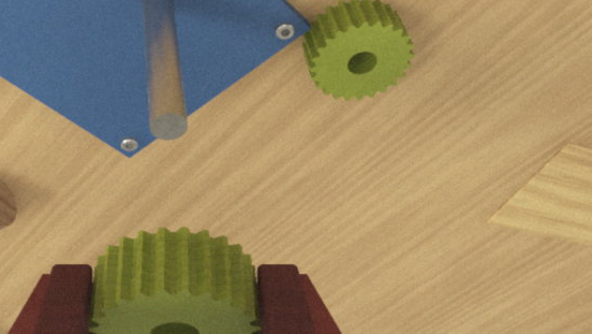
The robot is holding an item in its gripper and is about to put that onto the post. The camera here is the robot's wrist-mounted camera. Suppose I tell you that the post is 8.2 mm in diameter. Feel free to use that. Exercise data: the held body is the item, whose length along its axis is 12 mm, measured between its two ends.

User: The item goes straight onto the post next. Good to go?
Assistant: Not yet. Tilt the item's rear end 4.1° right, pivoting on its leading end. Shift the item 1.3 mm right and 6.0 mm to the near side. Then slide it straight on.

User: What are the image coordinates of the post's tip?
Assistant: (168, 127)

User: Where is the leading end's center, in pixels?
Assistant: (174, 273)

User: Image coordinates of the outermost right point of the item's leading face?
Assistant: (246, 271)

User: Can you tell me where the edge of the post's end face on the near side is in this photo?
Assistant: (167, 113)

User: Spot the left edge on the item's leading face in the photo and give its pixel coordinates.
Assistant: (103, 275)

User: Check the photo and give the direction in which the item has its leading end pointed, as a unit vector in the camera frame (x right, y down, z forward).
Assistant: [0.00, -0.66, 0.75]

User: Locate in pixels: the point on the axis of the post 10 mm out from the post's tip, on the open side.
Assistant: (171, 162)

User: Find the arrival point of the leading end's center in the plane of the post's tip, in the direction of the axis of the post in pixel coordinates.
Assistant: (164, 146)

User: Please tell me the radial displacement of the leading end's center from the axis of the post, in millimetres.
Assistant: 6.1 mm
